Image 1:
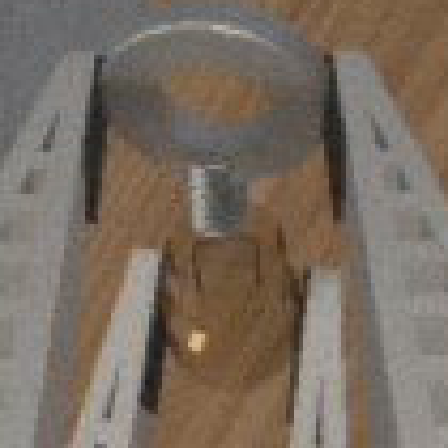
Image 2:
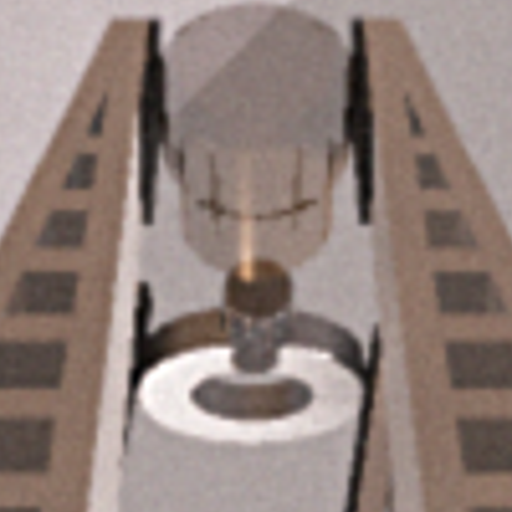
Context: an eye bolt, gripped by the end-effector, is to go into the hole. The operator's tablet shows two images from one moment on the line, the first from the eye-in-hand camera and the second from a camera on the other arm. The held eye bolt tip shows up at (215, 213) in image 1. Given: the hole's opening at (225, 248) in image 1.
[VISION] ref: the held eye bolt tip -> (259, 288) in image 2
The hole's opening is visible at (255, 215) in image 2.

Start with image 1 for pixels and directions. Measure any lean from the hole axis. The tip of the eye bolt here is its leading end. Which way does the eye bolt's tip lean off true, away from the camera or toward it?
Toward
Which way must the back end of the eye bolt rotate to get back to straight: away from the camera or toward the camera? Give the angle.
Toward the camera, 6.3°
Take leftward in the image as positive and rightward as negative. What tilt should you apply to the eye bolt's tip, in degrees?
-4.0°
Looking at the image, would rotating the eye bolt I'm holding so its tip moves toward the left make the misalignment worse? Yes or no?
Yes
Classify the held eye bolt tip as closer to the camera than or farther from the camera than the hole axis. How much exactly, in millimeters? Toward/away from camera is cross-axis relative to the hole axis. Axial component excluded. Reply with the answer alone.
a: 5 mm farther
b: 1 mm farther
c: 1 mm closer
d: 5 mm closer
c
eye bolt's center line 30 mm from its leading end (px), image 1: (214, 42)
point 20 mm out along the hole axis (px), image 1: (215, 161)
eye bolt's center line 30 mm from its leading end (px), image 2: (249, 407)
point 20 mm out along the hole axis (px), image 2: (255, 324)
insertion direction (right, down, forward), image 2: [0.00, -0.73, -0.69]
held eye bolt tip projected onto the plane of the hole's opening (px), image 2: (259, 227)
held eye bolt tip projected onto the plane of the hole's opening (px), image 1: (220, 258)
